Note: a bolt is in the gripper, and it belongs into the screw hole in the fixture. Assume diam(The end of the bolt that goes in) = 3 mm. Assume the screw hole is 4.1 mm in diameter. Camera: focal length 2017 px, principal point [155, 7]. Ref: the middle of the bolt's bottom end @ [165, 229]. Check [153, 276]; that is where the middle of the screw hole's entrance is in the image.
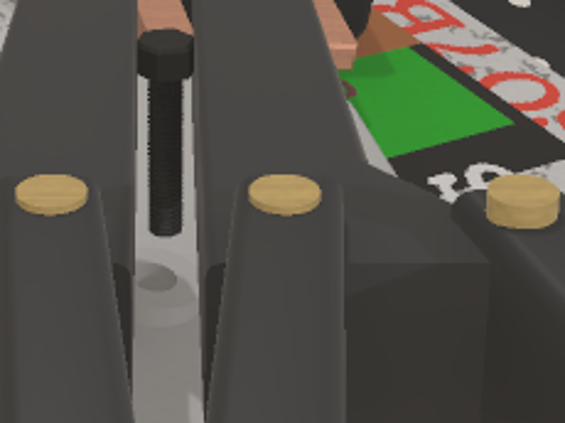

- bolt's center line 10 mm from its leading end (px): [165, 123]
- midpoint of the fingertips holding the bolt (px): [164, 50]
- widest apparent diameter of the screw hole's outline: 48 px
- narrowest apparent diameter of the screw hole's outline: 28 px
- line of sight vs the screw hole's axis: 55 deg
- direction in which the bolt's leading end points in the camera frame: [0.00, 0.92, 0.38]
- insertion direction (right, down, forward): [-0.15, 0.88, 0.46]
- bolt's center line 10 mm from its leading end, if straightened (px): [183, 129]
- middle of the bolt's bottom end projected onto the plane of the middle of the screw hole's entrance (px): [158, 266]

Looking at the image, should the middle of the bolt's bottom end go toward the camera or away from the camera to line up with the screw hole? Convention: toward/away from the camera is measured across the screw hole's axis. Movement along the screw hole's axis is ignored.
toward

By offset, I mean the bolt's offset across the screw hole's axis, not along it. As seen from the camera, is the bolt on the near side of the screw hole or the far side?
far

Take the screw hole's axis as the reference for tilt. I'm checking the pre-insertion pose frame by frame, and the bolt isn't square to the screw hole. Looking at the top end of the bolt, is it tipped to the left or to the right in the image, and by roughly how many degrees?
To the left, about 9°

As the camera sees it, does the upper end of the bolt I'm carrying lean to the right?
No

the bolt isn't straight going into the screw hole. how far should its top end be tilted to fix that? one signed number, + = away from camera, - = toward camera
-4°

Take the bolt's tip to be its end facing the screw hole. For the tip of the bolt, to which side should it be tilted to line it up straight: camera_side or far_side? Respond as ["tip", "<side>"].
["tip", "far_side"]
